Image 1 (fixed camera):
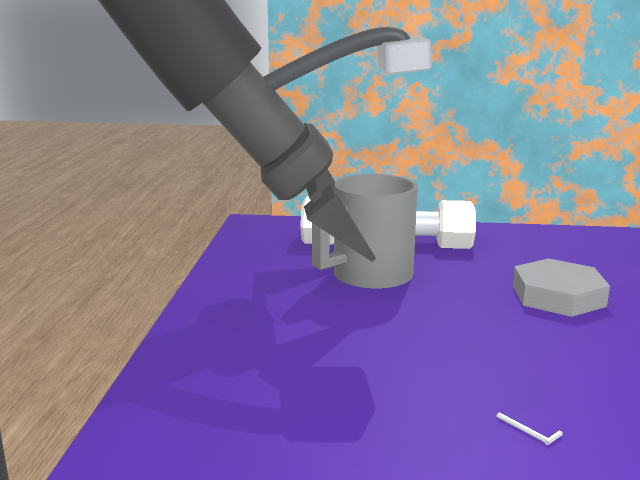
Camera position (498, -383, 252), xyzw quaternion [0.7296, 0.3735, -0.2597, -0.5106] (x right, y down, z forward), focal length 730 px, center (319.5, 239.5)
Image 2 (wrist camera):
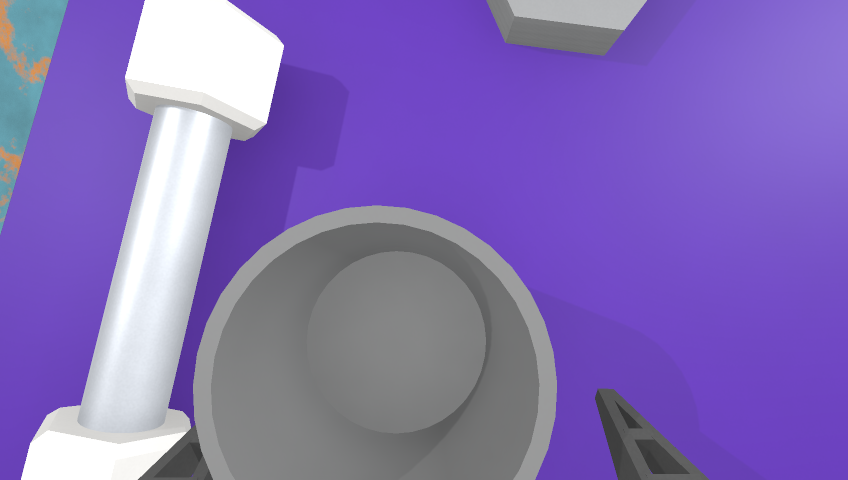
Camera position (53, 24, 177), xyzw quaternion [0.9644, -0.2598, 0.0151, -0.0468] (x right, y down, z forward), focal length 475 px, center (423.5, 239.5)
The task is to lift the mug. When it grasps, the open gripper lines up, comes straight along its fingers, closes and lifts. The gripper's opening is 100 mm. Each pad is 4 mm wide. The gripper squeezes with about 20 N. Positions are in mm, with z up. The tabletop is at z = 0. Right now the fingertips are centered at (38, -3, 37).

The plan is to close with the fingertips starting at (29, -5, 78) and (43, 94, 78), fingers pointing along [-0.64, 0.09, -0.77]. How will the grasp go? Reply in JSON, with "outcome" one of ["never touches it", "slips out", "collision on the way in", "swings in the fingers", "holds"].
{"outcome": "holds"}

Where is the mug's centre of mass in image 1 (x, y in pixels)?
(369, 236)
